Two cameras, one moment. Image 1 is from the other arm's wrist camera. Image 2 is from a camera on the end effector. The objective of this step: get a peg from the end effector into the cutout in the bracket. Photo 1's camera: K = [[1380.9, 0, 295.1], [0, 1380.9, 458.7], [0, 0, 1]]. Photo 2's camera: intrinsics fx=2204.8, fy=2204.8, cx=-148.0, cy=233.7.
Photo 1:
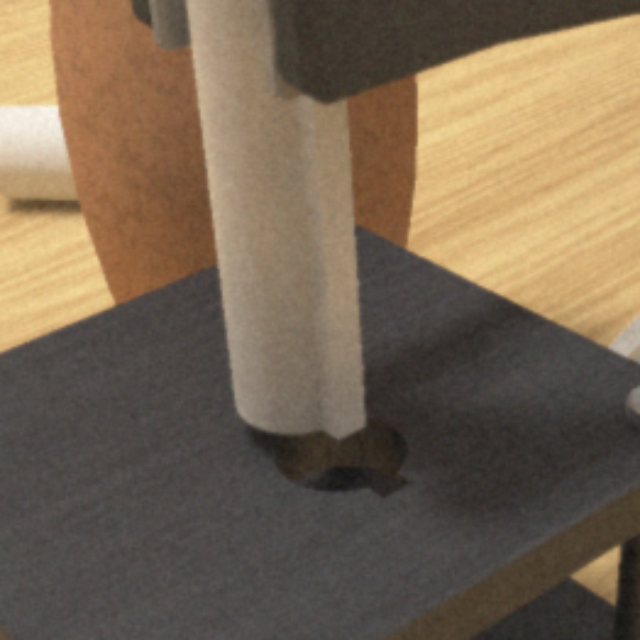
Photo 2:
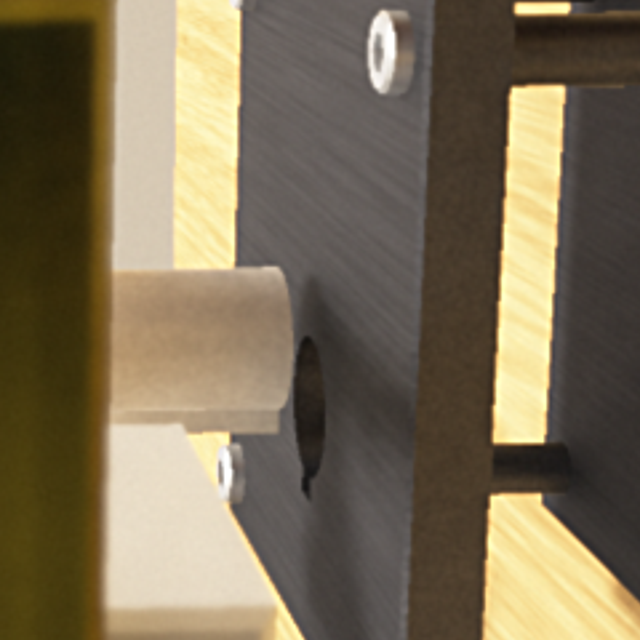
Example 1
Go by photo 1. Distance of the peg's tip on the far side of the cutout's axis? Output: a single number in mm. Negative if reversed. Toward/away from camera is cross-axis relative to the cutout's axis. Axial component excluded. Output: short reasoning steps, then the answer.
Photo 1: tip at (299, 397), cutout at (340, 452)
Photo 2: tip at (277, 337), cutout at (308, 407)
Let g be the gap along the axis, d the offset away from photo 1's camera, and s the offset to the right in photo 1
s ≈ -3.2 mm
In photo 1 it looks 5.1 mm out along the axis: 0.82 g + 0.58 d + 0.01 s = 5.1
In photo 2 it looks 2.3 mm out along the axis: 0.98 g - 0.17 d - 0.13 s = 2.3
Solving: g = 2.8 mm, d = 4.9 mm
Final answer: +4.9
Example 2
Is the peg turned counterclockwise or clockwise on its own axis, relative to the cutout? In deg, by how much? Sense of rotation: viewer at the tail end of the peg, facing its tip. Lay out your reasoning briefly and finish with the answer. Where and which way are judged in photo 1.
Across its tip, its midline runs from (247, 421) to (349, 374)
Matched to the cutout, that would run from (248, 421) to (349, 373)
So it's rolled about 1° clockwise
Final answer: 1 degree clockwise
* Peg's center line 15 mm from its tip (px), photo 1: (286, 246)
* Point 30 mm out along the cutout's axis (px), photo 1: (317, 125)
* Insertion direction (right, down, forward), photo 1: [0.08, 0.81, 0.58]
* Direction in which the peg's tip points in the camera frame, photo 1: [0.08, 0.81, 0.58]
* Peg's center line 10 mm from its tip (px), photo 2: (154, 339)
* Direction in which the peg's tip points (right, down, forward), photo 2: [1.00, -0.01, 0.02]
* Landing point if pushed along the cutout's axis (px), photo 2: (311, 337)
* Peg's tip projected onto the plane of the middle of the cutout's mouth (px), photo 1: (301, 423)
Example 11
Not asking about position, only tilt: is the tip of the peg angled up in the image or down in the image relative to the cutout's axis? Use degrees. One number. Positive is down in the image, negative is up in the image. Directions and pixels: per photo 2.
0
